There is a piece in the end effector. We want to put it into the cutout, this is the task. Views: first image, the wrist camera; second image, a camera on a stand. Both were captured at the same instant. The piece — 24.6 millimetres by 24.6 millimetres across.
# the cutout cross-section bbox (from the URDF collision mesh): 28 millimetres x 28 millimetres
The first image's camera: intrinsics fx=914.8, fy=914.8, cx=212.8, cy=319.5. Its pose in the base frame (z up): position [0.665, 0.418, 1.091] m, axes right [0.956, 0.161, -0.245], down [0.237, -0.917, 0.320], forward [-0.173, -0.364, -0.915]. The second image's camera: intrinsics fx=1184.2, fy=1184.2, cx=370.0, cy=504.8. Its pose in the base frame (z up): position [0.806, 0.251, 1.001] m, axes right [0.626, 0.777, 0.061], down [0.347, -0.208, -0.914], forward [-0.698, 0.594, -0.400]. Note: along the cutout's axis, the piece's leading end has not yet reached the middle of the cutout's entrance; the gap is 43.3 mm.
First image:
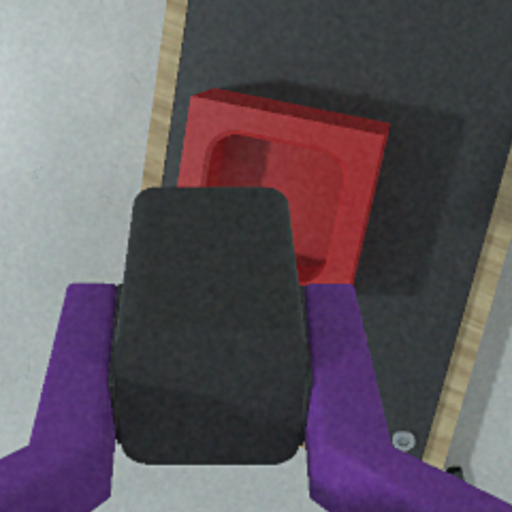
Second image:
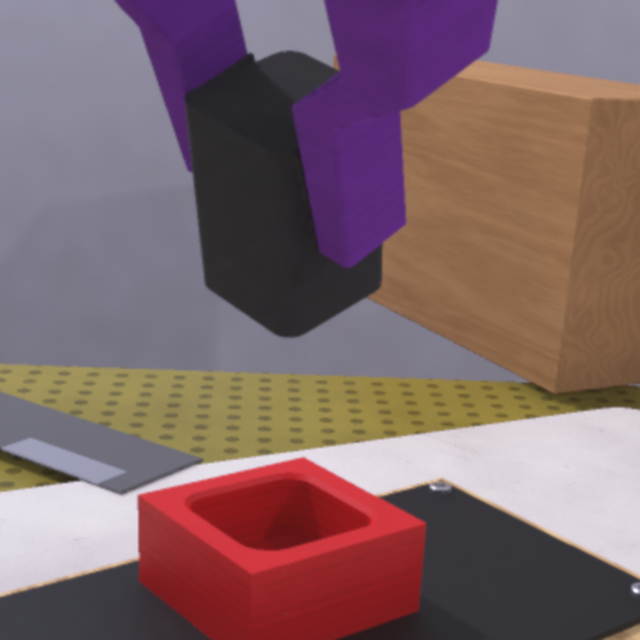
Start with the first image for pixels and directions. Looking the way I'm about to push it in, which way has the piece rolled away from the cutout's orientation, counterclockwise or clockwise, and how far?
Counterclockwise, 7°.
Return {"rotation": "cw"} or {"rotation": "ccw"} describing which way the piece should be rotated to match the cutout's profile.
{"rotation": "cw"}
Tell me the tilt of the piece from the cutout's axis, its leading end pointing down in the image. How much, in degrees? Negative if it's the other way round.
-19
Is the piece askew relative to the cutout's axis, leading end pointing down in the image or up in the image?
up
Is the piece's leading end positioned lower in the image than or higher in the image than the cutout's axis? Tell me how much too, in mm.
2 mm higher
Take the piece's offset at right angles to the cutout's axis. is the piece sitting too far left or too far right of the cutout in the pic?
too far left
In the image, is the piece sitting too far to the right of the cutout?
No
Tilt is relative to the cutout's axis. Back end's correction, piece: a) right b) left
b
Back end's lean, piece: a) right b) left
a
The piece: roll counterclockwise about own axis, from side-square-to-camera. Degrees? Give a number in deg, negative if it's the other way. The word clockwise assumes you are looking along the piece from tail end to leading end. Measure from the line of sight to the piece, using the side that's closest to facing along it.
0
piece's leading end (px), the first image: x=210, y=252
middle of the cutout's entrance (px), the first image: x=267, y=211
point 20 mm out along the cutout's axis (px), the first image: x=246, y=233
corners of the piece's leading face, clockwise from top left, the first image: x=131, y=186, x=290, y=187, x=282, y=312, x=138, y=312
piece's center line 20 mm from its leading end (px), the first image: x=210, y=330
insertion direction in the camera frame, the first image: [0.25, -0.32, 0.91]
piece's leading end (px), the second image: x=293, y=281
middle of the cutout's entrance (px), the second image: x=280, y=508
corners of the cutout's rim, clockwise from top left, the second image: x=178, y=498, x=297, y=470, x=383, y=519, x=260, y=553
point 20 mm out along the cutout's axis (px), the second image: x=283, y=409
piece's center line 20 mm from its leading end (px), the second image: x=289, y=182
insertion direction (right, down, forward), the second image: [-0.06, 0.91, 0.40]
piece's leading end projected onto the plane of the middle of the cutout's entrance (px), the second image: x=285, y=504
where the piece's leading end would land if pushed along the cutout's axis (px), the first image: x=263, y=199
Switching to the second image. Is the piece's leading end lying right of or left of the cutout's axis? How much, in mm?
1 mm right
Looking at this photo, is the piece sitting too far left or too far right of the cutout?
It's sitting too far right.
